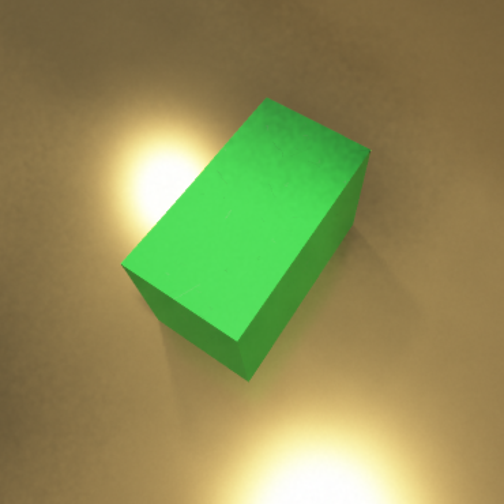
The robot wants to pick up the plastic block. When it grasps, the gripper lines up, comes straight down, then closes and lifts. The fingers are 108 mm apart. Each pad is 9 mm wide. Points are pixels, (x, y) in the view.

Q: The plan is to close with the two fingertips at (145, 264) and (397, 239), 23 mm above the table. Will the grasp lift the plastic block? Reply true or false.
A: true
